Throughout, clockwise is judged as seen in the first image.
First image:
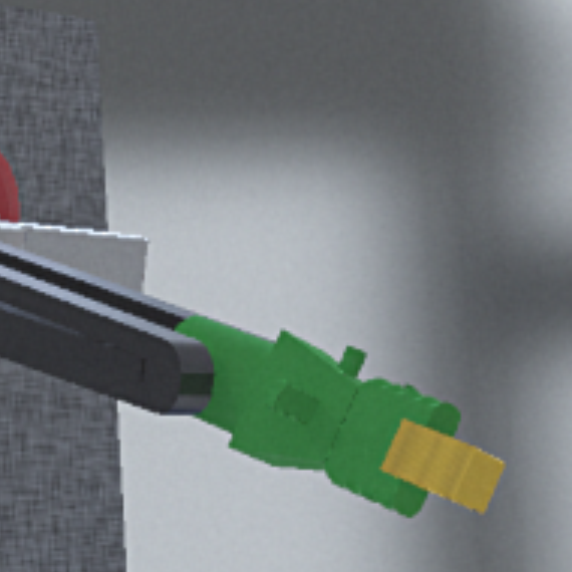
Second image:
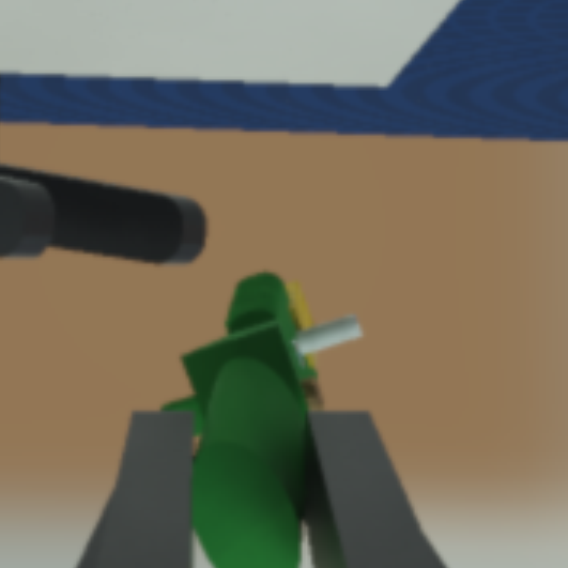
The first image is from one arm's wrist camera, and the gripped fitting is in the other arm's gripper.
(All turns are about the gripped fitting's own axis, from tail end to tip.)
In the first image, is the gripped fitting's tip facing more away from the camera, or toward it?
toward

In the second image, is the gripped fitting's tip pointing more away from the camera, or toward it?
away

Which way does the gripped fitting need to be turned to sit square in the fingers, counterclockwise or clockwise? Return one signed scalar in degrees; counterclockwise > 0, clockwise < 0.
20
